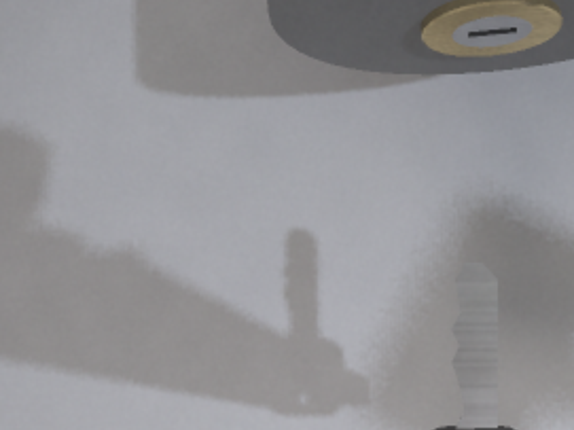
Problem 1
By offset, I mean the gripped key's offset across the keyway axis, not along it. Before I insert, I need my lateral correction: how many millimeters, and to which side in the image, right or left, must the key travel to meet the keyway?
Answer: 9 mm, right

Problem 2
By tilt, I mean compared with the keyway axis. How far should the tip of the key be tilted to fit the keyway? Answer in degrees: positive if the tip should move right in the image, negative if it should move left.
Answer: -7°
